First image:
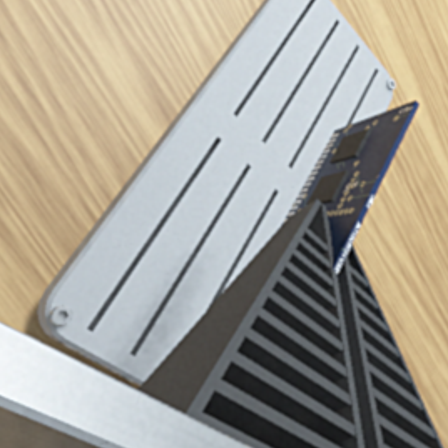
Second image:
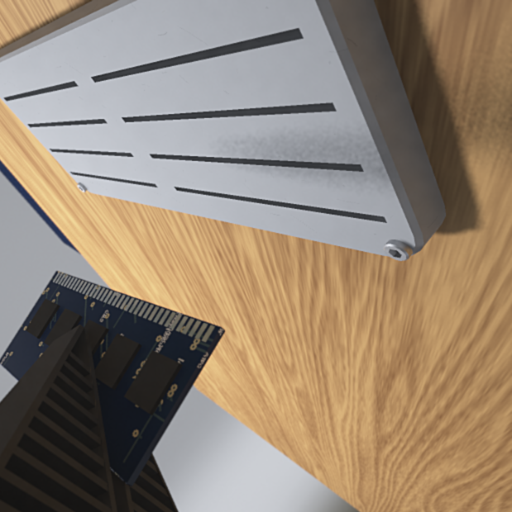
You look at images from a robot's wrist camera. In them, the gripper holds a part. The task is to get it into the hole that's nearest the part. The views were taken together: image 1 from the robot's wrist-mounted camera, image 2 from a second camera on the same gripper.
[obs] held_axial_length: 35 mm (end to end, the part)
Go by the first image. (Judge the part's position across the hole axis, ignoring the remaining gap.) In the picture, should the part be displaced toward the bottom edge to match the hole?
Yes
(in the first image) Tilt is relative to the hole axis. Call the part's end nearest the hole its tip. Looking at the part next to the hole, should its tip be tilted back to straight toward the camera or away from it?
Its tip should be tilted back toward the camera.
